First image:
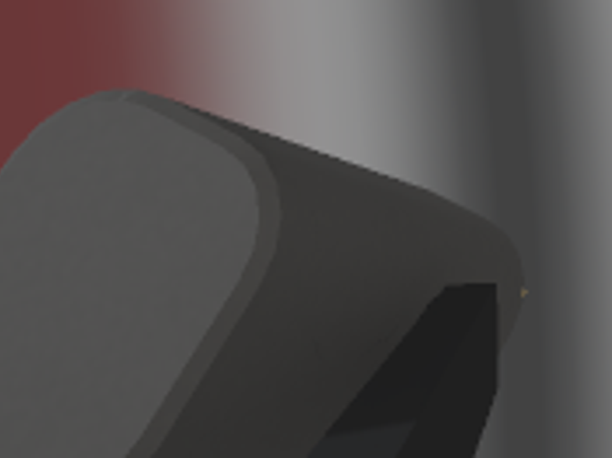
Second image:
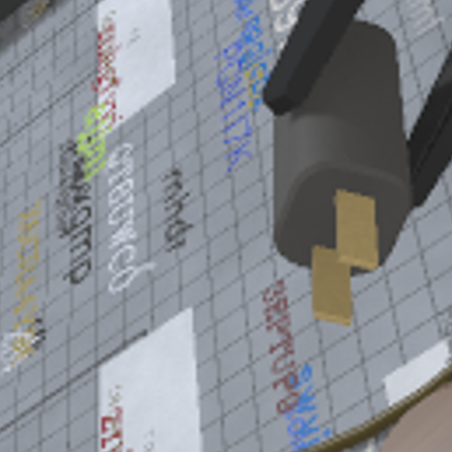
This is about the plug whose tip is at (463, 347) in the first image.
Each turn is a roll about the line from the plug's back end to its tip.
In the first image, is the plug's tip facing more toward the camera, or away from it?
Away
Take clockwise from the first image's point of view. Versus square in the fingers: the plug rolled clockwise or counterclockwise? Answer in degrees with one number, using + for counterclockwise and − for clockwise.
-27
